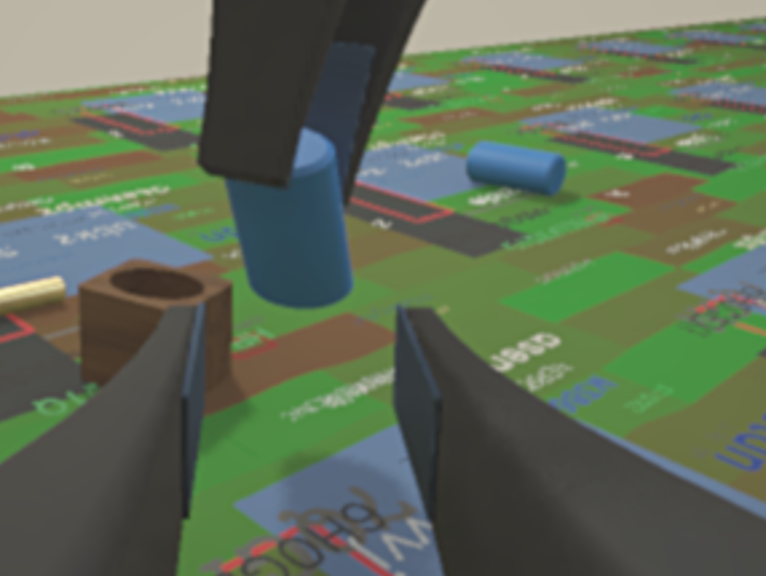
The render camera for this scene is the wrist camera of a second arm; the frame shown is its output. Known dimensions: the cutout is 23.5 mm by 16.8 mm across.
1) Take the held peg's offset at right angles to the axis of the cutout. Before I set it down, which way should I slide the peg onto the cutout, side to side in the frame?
Left
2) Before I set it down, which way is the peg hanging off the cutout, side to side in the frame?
Right
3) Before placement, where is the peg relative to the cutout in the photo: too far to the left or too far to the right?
It's too far to the right.
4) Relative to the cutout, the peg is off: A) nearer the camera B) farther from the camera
A
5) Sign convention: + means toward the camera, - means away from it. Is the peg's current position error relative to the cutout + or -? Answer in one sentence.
The error is +.
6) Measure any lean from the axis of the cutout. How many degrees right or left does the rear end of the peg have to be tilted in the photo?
12° right.
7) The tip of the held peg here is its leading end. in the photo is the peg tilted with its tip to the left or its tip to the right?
right
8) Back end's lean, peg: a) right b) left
b
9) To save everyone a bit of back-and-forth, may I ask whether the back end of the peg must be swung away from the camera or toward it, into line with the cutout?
Away
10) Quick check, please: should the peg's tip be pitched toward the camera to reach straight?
Yes
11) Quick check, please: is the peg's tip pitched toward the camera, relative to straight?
No
